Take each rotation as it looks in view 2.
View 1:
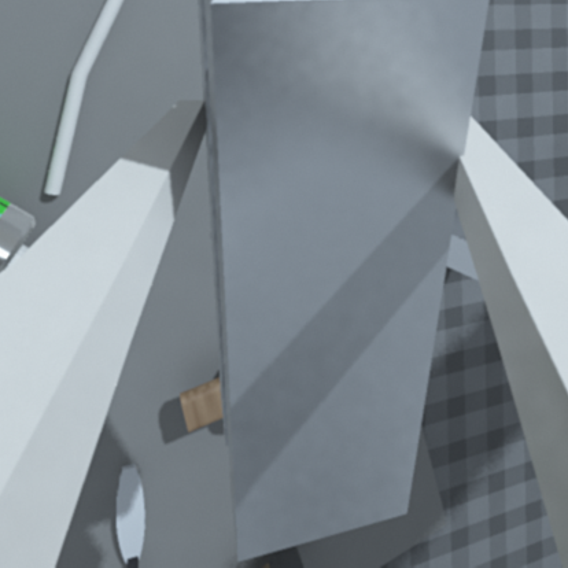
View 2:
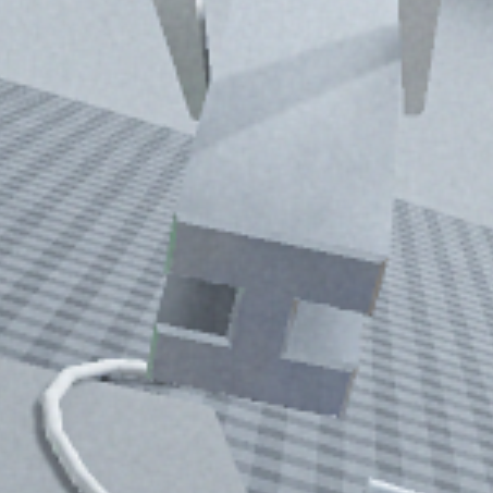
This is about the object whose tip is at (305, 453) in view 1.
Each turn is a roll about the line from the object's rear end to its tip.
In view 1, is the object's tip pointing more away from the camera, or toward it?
Away

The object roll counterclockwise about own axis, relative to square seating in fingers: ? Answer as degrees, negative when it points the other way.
-15

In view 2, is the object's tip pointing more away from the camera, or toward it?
Toward

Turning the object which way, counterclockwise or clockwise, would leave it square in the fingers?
Counterclockwise
